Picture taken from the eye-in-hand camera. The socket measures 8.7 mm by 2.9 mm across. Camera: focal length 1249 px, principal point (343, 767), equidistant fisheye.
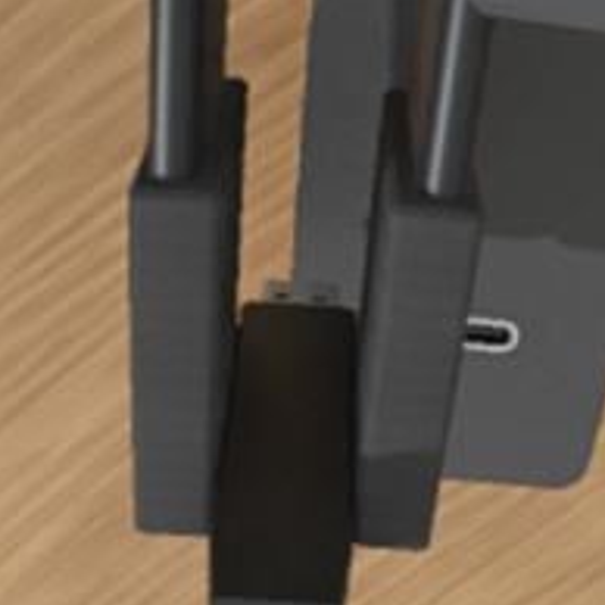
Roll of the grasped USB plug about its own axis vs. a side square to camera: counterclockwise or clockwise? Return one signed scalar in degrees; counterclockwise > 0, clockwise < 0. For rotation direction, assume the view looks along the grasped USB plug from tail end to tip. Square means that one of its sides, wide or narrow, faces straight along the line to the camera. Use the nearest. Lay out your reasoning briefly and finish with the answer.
Across its tip, its midline runs from (259, 287) to (341, 293)
Square to the camera, that would run from (259, 287) to (341, 293)
So it's rolled about 0°
Final answer: 0
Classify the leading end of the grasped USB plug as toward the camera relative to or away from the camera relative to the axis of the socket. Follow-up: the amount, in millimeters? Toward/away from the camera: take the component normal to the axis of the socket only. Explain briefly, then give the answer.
Tip at (300, 290), socket at (474, 333)
Gap along the axis ≈ 8.5 mm
Pushed straight in, it lands at (303, 248)
Its miss has a component of 89.4 px toward the camera
Scale that way ≈ 7.71 px/mm
Offset = 89.4 / 7.71 = 11.6 mm
Final answer: toward, 11.6 mm
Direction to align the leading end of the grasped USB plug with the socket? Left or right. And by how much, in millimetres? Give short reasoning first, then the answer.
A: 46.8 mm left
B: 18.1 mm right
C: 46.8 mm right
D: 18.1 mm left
Tip at (300, 290), socket at (474, 333)
Gap along the axis ≈ 8.5 mm
Pushed straight in, it lands at (303, 248)
Its miss has a component of 168.3 px left
Scale that way ≈ 9.31 px/mm
Offset = 168.3 / 9.31 = 18.1 mm
Final answer: B
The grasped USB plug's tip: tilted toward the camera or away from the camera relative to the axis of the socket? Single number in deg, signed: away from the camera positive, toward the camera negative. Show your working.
If it were straight, the grasped USB plug would be seen about 32° from end-on
It's seen about 32° from end-on
Its tail end leans 32 - 32 = 0°
Final answer: 0
